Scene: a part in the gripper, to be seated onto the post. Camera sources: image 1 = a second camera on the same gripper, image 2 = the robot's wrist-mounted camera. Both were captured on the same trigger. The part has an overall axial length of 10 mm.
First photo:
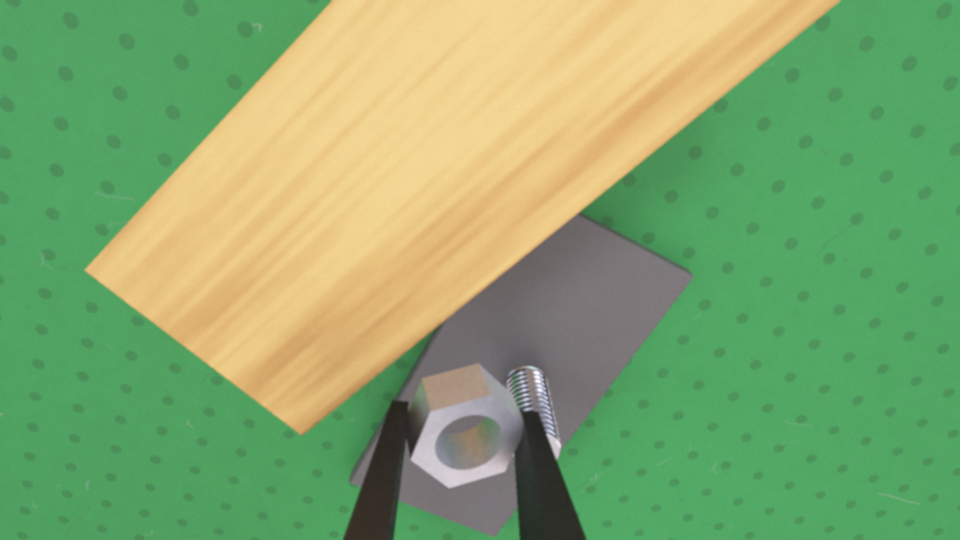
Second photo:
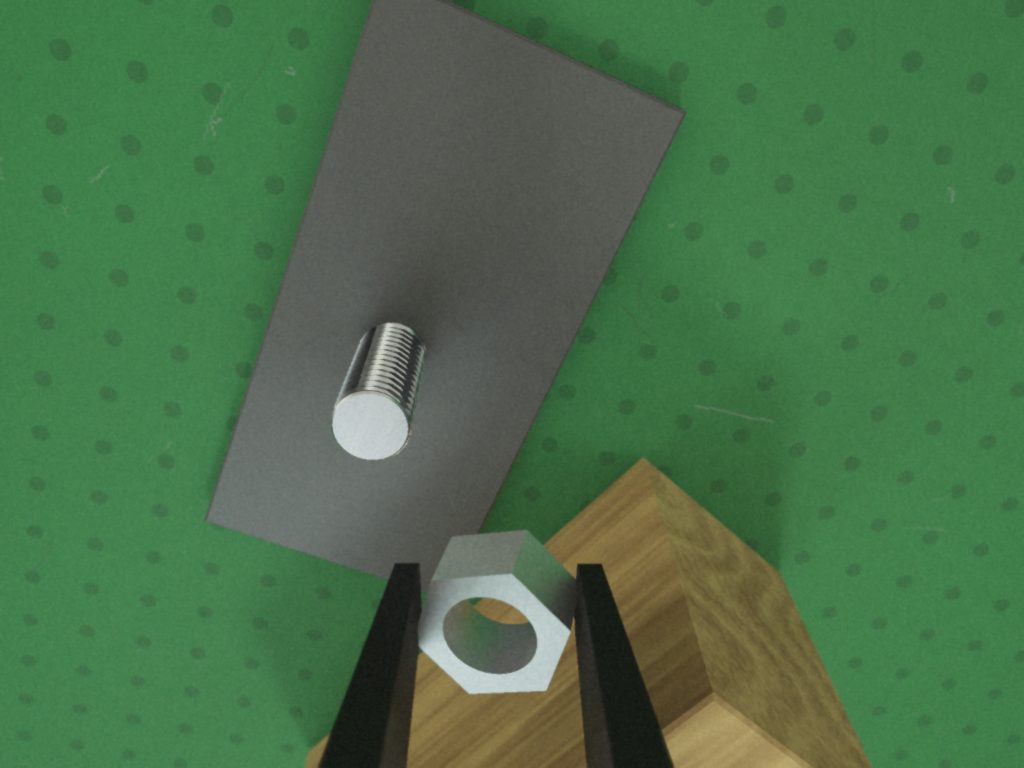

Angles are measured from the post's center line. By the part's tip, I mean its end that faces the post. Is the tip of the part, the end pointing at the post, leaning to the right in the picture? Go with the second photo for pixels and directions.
Yes
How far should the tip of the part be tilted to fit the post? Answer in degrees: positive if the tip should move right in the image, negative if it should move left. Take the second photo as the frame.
-12°
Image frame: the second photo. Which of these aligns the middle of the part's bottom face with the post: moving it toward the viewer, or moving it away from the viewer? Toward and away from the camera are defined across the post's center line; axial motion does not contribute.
Toward
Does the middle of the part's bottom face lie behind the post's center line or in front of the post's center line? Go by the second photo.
Behind
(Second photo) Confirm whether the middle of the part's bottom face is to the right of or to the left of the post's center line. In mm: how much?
Right, 22.3 mm
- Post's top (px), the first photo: [536, 452]
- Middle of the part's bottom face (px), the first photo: [458, 408]
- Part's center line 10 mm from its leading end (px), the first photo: [469, 442]
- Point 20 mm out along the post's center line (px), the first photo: [546, 521]
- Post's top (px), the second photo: [370, 427]
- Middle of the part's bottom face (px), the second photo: [506, 588]
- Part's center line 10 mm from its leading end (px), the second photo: [489, 635]
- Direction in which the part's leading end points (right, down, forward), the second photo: [0.20, -0.41, 0.89]
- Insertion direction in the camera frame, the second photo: [-0.02, -0.43, 0.90]
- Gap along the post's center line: 11.5 mm
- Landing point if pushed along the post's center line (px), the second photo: [505, 540]
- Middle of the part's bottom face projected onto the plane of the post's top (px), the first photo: [458, 374]
